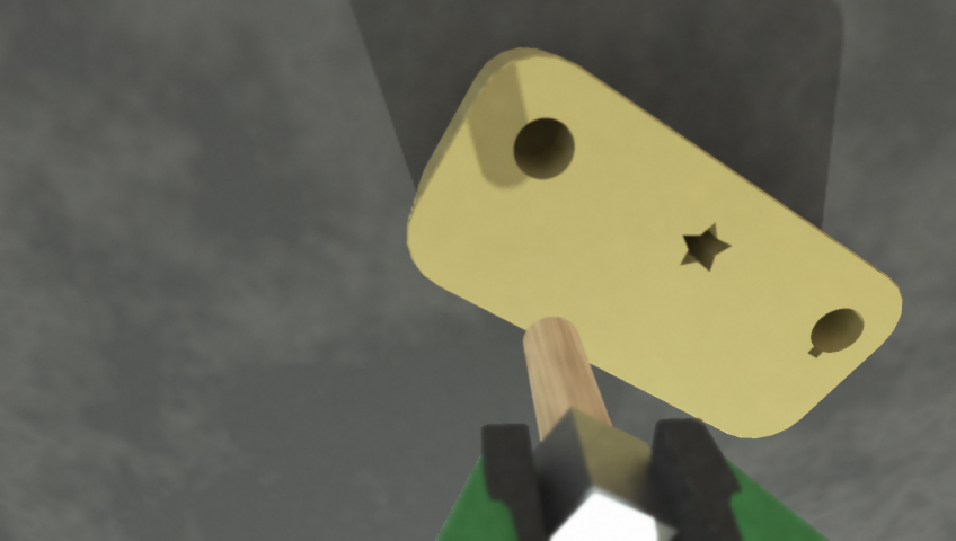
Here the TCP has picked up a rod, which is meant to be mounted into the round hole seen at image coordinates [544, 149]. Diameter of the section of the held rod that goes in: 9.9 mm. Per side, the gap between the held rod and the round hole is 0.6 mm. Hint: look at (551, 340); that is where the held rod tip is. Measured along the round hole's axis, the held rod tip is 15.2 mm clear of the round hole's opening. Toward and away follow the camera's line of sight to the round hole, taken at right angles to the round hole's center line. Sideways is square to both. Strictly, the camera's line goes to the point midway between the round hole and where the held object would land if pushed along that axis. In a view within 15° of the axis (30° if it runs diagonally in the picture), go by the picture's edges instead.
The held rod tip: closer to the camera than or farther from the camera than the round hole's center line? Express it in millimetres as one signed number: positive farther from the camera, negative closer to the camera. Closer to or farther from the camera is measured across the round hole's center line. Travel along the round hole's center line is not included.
28.7
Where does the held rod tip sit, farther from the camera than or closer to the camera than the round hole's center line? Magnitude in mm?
28.7 mm farther
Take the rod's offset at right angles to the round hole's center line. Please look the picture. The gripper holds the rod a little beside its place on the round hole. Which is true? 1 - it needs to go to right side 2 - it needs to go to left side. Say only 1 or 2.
1
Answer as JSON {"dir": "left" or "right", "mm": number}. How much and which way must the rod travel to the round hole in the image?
{"dir": "right", "mm": 10.5}
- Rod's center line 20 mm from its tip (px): (571, 417)
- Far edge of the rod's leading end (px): (559, 361)
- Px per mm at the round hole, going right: 5.7
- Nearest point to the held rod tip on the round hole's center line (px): (557, 170)
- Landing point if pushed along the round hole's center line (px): (540, 299)
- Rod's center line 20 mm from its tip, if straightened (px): (571, 417)
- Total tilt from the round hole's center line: 0.0 deg
